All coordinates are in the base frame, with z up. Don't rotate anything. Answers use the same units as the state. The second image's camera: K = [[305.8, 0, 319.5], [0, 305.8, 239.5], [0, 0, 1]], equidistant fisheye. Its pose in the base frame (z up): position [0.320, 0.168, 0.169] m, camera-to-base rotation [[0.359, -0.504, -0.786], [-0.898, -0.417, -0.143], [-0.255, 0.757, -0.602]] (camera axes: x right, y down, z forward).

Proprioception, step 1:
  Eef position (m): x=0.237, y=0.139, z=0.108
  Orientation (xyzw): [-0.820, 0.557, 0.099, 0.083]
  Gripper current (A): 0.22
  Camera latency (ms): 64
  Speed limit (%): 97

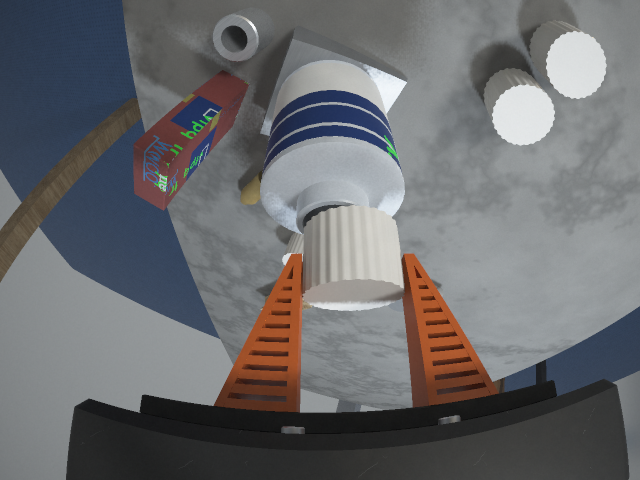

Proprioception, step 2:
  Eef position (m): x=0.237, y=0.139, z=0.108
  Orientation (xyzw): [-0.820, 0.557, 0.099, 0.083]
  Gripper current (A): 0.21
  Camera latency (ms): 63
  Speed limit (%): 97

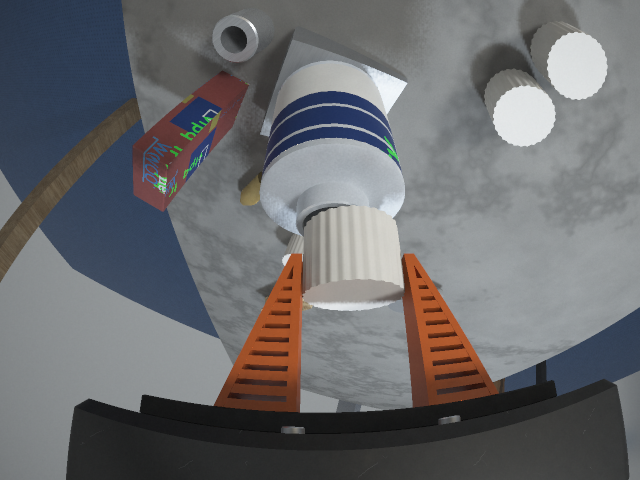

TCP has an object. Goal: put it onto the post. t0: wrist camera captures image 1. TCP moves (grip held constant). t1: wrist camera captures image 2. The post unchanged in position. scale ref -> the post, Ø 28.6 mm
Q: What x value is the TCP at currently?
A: 0.237 m

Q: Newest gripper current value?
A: 0.21 A
